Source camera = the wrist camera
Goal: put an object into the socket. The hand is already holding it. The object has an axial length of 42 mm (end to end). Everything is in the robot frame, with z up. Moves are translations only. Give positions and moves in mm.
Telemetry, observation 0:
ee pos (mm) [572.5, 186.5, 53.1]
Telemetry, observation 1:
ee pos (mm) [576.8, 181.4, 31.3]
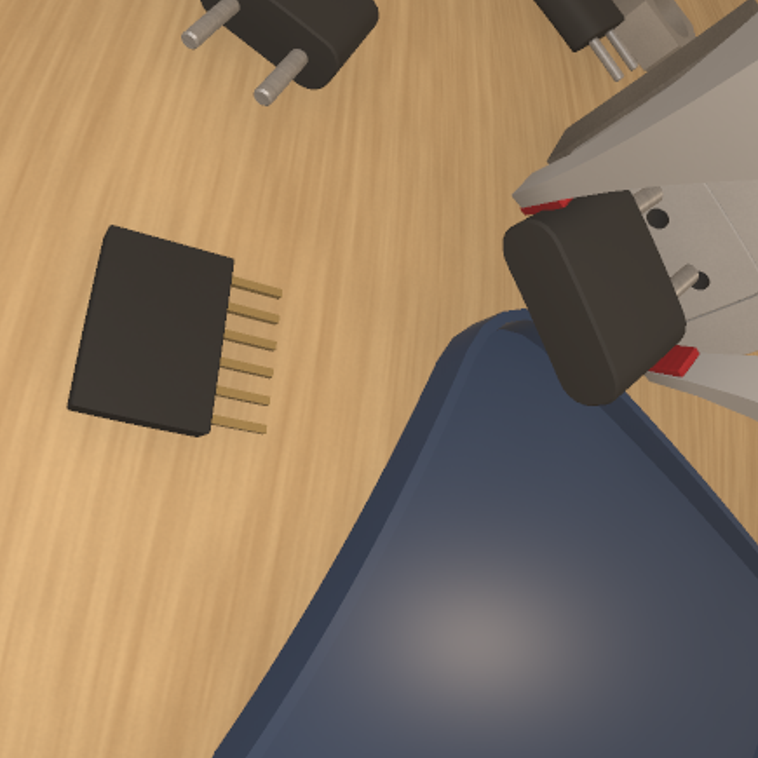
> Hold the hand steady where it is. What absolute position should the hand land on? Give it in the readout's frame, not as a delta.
[576.8, 181.4, 31.3]
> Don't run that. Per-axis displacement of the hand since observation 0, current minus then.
[4.3, -5.1, -21.8]
